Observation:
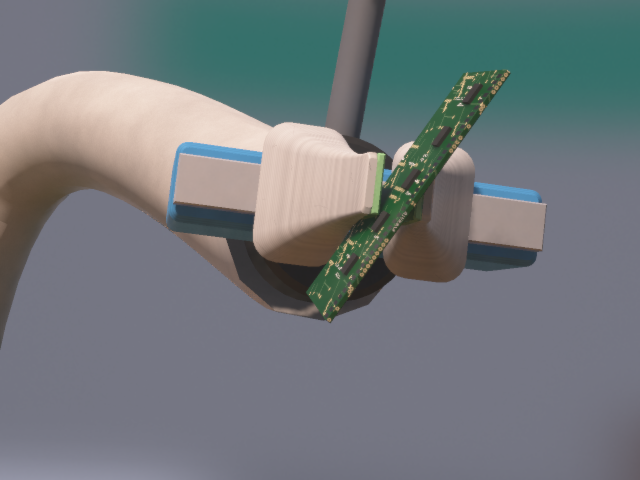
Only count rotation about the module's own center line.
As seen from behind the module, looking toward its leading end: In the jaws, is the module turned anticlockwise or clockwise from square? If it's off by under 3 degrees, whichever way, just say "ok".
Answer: Anticlockwise

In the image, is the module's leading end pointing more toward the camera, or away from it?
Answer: Toward

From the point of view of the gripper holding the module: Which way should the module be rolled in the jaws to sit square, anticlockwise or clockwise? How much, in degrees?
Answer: Clockwise, 27.7 degrees

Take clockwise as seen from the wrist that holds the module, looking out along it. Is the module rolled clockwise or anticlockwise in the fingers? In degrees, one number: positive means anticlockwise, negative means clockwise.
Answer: 27.7
